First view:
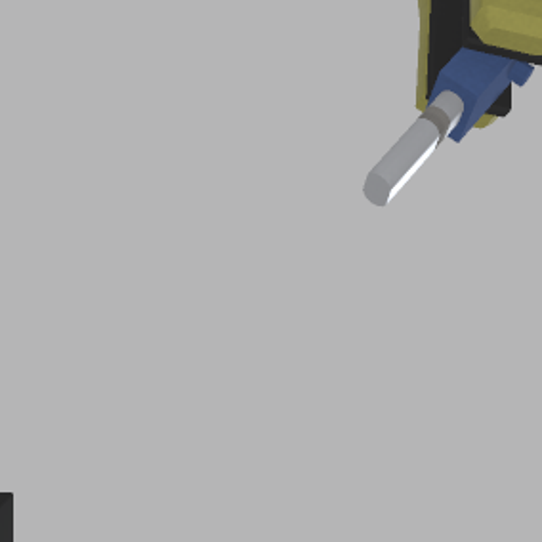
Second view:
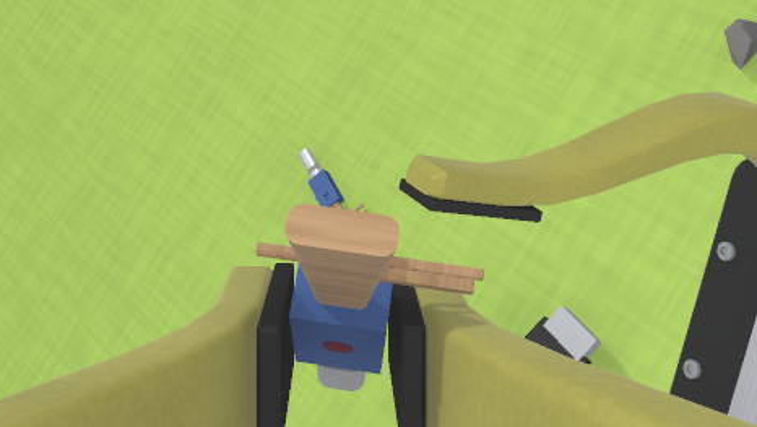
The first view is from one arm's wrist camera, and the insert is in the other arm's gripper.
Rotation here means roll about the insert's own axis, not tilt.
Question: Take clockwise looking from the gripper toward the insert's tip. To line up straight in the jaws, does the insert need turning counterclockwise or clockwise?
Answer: Counterclockwise
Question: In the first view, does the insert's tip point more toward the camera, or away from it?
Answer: Toward
